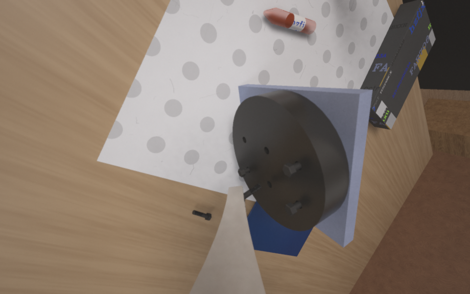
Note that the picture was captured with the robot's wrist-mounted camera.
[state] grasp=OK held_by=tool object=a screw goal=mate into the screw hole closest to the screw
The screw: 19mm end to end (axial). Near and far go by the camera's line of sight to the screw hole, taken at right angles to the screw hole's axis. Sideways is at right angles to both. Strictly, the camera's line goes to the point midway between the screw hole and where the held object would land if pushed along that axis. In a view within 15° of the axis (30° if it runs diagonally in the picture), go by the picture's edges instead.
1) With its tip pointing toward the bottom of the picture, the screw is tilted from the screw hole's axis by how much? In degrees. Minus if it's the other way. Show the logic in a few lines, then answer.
Tip at [259, 185]
10 mm back along its center line: [248, 193]
If it were straight, that would be at [247, 191]
The difference has a component of 2.0 px toward the bottom of the picture
At about 1.52 px/mm, that's 2.0 / 1.52 = 1.3 mm
Its tail end leans asin(1.3 / 10) = 7° that way, so its tip points toward the top of the picture
So: -7
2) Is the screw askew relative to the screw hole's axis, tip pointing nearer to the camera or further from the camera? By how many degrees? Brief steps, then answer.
Tip at [259, 185]
10 mm back along its center line: [248, 193]
If it were straight, that would be at [247, 191]
The difference has a component of 0.2 px nearer to the camera
At about 0.57 px/mm, that's 0.2 / 0.57 = 0.4 mm
Its tail end leans asin(0.4 / 10) = 2° that way, so its tip points further from the camera
So: Further, 2°
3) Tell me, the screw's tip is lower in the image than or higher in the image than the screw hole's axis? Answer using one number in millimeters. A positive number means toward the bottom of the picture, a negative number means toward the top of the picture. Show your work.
Tip at [259, 185], screw hole at [269, 184]
Gap along the axis ≈ 6.2 mm
Pushed straight in, it lands at [266, 182]
Its miss has a component of 3.0 px toward the top of the picture
Scale that way ≈ 1.46 px/mm
Offset = 3.0 / 1.46 = 2.1 mm
So: -2.1
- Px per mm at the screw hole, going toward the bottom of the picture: 1.5
